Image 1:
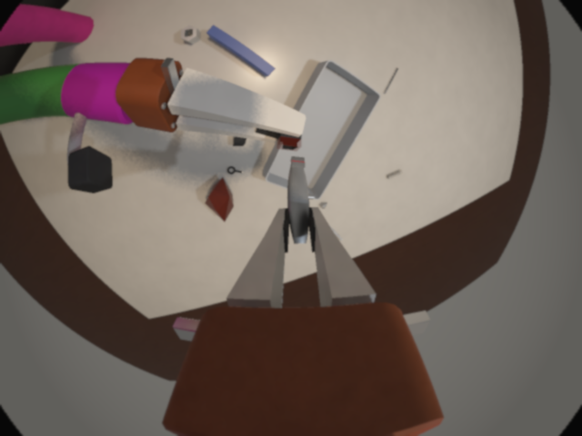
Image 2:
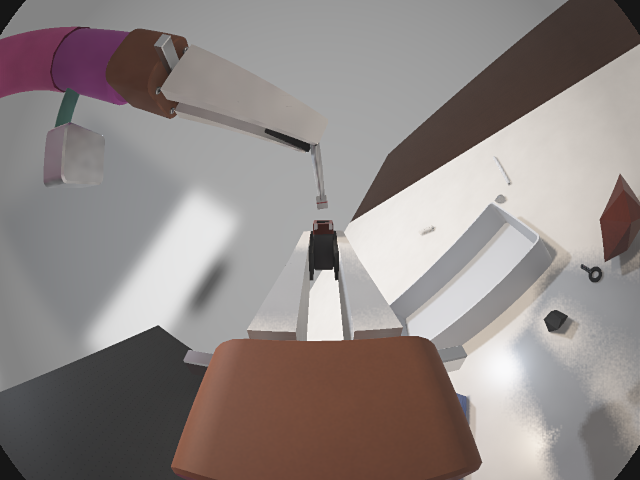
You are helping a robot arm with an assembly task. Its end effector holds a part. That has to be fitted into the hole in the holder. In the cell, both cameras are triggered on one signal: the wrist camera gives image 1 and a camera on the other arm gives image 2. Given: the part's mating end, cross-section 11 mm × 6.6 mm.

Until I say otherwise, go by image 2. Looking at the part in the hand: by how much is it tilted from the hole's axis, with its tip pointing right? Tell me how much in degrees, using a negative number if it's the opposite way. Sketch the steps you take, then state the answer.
Tip at [323, 208]
30 mm back along its center line: [317, 163]
If it were straight, that would be at [322, 163]
The difference has a component of 4.7 px left
At about 1.52 px/mm, that's 4.7 / 1.52 = 3.1 mm
Its back end leans asin(3.1 / 30) = 6° that way, so its tip points right
Answer: 6
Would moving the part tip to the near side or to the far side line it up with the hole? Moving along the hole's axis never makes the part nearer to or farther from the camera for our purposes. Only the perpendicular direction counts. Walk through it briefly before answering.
Image 2: tip at [323, 208], hole at [323, 221]
Image 1: tip at [296, 158], hole at [288, 147]
Let g be the gap along the axis, d the offset away from image 2's camera, and s the offset to the right in image 2
s ≈ 0.1 mm
In image 2 it looks 8.7 mm out along the axis: 0.99 g + 0.14 d = 8.7
In image 1 it looks 6.3 mm across the axis (right is positive): 0.96 d - 0.27 s = 6.3
Solving: g = 7.9 mm, d = 6.6 mm
Answer: near side
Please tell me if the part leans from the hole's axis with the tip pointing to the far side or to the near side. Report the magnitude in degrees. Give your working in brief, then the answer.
If it were straight, the part would be seen about 85° from end-on
It's seen about 87° from end-on
Its back end leans 87 - 85 = 2° to the far side, so its tip points to the near side
Answer: near side, 2 deg
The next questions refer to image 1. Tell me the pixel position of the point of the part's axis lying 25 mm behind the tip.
[297, 188]
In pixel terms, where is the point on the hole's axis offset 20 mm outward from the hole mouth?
[288, 172]
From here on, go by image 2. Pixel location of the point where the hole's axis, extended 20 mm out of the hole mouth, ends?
[322, 190]
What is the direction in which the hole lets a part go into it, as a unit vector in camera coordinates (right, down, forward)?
[0.02, 0.98, 0.21]
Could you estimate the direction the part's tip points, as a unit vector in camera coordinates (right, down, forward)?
[0.13, 0.98, 0.18]
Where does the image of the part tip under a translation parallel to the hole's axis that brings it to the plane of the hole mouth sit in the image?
[323, 220]
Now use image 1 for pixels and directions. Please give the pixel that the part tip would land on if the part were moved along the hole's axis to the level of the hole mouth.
[296, 148]
